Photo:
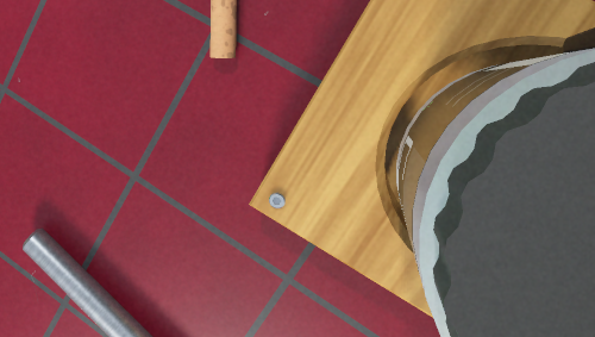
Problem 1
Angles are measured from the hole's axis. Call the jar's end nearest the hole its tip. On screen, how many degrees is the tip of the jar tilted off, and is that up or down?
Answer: 7°, down
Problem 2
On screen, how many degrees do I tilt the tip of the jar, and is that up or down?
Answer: 7°, up
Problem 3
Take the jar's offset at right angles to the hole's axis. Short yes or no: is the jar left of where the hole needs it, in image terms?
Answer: Yes
